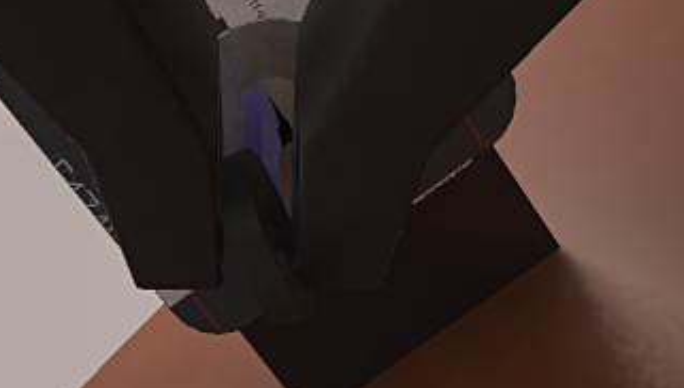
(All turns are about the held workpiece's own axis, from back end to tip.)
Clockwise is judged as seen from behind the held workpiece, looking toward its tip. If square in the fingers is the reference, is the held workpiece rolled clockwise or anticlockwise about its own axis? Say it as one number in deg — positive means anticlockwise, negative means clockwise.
24
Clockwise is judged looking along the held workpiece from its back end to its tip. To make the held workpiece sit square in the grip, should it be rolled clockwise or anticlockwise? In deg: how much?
24° clockwise
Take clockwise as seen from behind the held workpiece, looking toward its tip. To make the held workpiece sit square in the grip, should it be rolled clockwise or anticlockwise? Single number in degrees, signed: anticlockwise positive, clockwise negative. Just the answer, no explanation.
-24
